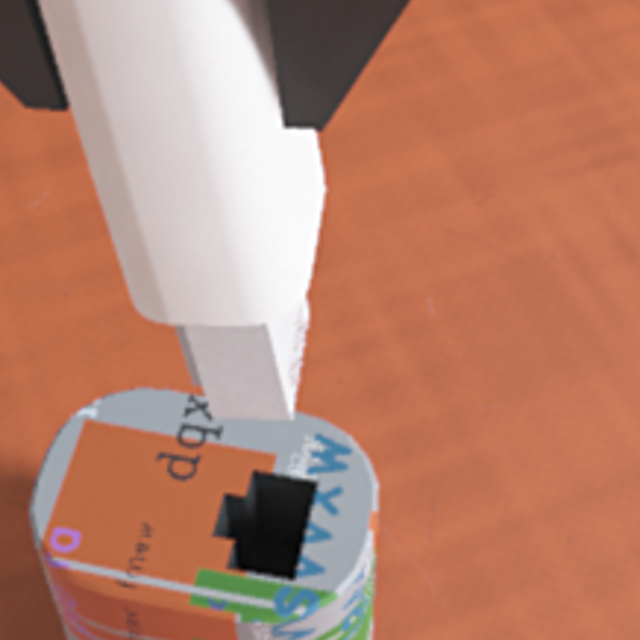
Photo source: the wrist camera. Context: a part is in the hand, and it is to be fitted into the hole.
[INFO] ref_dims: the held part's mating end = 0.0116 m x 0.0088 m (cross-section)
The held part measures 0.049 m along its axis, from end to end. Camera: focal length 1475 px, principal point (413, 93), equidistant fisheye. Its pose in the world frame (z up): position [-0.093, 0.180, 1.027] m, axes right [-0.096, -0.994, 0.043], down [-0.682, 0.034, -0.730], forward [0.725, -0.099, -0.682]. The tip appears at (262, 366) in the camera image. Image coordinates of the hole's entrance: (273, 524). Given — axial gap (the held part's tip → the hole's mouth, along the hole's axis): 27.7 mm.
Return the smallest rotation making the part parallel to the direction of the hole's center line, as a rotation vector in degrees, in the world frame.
[7, -4, 0]
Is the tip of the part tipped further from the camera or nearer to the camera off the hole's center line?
nearer
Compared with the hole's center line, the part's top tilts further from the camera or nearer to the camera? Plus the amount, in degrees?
further, 4°
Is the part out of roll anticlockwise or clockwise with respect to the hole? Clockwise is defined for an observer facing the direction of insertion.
anticlockwise
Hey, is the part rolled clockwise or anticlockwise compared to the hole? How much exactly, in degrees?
anticlockwise, 5°
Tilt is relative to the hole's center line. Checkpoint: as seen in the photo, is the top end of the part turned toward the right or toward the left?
left
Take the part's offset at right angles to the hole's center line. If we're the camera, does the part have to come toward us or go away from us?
away from us
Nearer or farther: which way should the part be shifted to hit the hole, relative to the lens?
Farther
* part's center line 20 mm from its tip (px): (219, 195)
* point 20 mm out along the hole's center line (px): (266, 411)
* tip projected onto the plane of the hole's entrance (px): (272, 530)
